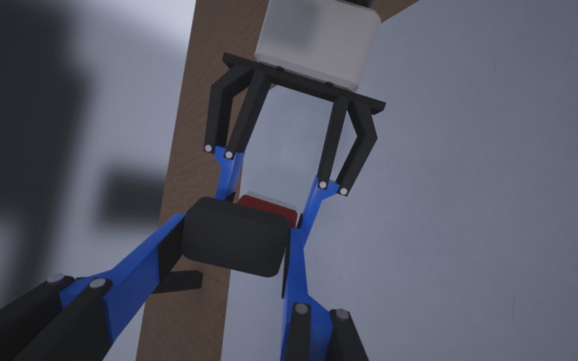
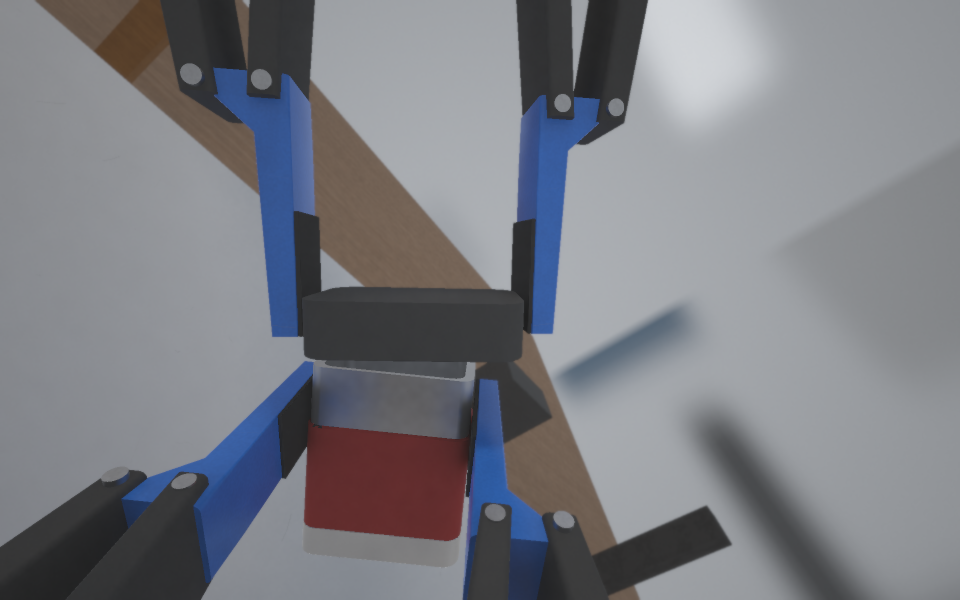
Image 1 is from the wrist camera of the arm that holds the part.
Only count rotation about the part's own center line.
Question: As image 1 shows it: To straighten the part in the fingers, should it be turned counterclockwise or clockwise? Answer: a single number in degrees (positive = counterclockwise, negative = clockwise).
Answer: 7
